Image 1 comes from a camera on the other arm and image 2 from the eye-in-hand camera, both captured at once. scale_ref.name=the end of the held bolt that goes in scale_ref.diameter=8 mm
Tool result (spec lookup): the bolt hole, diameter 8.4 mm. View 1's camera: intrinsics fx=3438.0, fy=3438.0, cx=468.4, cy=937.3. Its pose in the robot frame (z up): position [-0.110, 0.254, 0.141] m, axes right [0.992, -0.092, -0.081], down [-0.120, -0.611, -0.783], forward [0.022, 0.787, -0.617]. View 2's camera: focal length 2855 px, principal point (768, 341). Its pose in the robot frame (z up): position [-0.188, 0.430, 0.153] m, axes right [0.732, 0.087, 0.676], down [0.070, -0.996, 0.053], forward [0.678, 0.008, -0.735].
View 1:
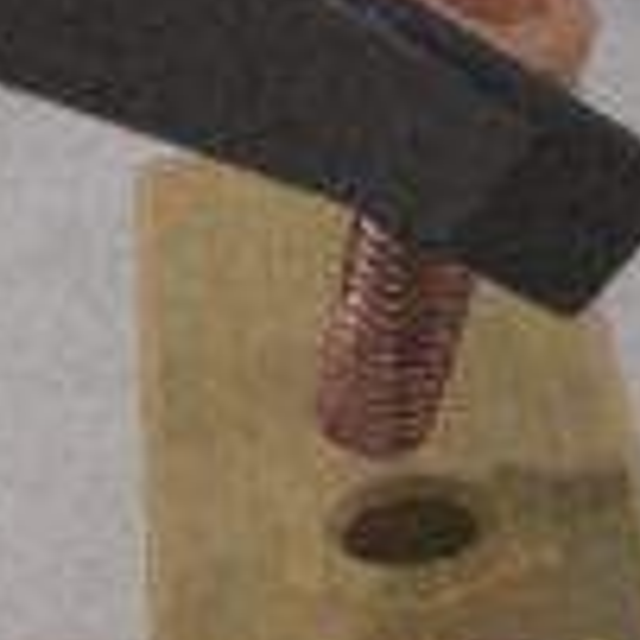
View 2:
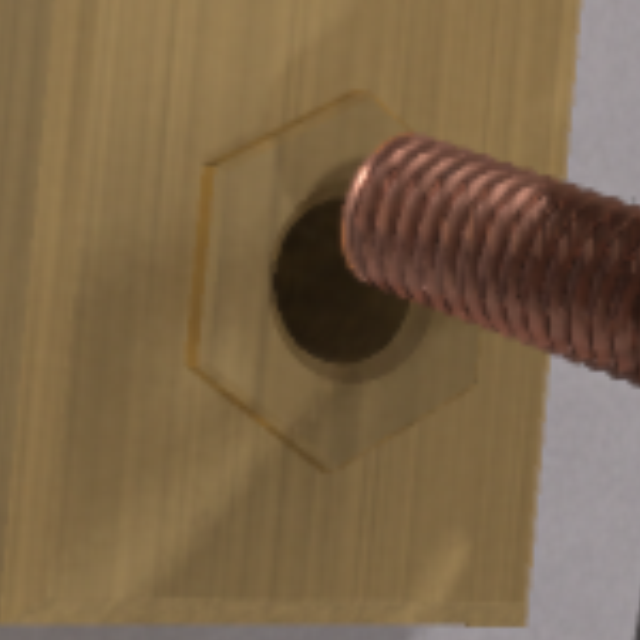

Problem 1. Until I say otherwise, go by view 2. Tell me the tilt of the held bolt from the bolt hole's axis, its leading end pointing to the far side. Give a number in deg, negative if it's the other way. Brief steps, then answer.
Leading end at (392, 208)
10 mm back along its center line: (553, 265)
If it were straight, that would be at (518, 212)
The difference has a component of 46.8 px to the far side
At about 17.08 px/mm, that's 46.8 / 17.08 = 2.7 mm
Its tail end leans asin(2.7 / 10) = 16° that way, so its leading end points to the near side
Answer: -16
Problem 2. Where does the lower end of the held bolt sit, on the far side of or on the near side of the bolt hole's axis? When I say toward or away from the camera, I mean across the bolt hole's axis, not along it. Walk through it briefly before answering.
View 2: leading end at (392, 208), bolt hole at (355, 281)
View 1: leading end at (368, 419), bolt hole at (409, 520)
Let g be the gap along the axis, d the offset away from view 2's camera, and s the offset downward in view 2
s ≈ -3.7 mm
In view 2 it looks 1.5 mm out along the axis: 0.57 g + 0.82 d + 0.02 s = 1.5
In view 1 it looks 6.2 mm out along the axis: 0.86 g + 0.04 d - 0.52 s = 6.2
Solving: g = 5.0 mm, d = -1.6 mm
Answer: Near side
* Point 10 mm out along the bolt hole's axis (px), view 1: (394, 373)
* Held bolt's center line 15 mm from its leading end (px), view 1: (423, 224)
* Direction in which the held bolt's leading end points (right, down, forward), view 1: [-0.23, 0.63, 0.74]
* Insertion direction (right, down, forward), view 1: [0.08, 0.78, 0.62]
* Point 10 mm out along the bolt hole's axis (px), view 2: (475, 289)
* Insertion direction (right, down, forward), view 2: [-0.68, -0.05, 0.73]
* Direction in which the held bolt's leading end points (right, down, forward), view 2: [-0.82, -0.29, 0.49]
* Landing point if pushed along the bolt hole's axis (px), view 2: (332, 206)
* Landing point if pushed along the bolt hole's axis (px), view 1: (376, 493)
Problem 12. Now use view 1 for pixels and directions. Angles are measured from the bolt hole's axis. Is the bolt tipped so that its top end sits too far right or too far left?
right
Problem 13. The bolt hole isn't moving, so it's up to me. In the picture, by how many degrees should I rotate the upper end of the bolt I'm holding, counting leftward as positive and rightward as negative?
17°
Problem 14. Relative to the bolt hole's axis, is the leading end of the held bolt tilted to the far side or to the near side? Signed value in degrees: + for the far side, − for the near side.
13
